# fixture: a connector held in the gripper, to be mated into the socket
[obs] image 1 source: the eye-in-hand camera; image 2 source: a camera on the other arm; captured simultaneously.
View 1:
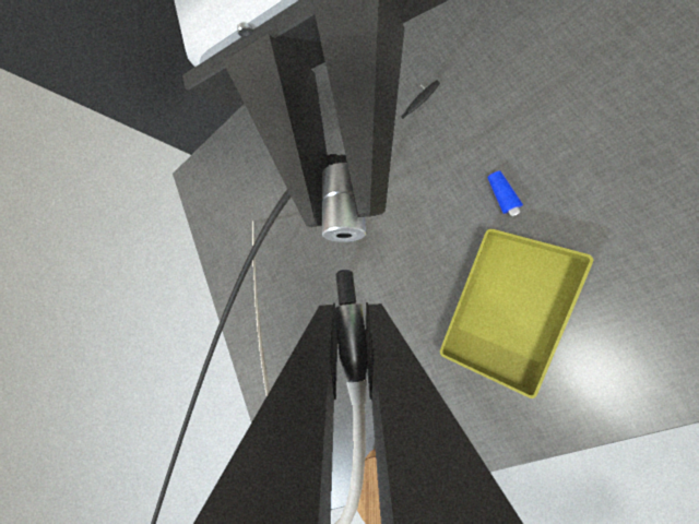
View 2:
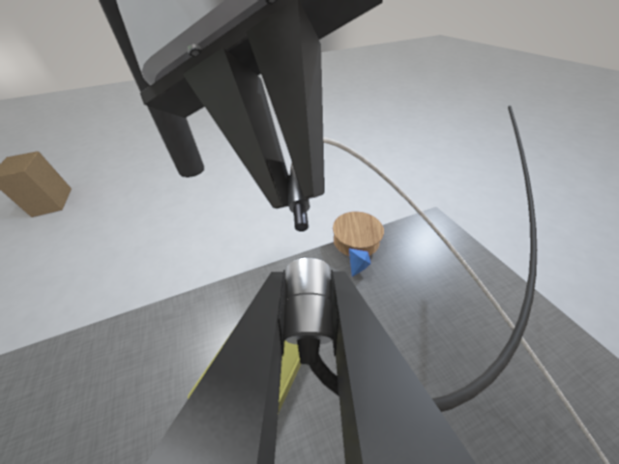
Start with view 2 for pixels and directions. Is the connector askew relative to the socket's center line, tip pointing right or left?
right

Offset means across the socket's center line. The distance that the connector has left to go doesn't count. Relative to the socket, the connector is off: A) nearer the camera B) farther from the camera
A

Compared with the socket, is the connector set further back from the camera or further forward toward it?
Further forward

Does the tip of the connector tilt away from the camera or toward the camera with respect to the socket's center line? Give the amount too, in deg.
2° toward

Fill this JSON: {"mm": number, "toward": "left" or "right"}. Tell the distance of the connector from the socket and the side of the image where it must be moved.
{"mm": 2, "toward": "right"}

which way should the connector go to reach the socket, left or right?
right
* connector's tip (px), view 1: [343, 270]
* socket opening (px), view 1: [344, 235]
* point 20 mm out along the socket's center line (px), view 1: [345, 293]
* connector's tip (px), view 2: [301, 229]
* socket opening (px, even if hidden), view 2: [308, 268]
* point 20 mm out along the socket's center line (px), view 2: [307, 223]
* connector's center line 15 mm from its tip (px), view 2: [298, 200]
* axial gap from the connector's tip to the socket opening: 14 mm
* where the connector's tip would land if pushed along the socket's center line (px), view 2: [301, 261]
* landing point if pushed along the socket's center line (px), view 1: [343, 230]
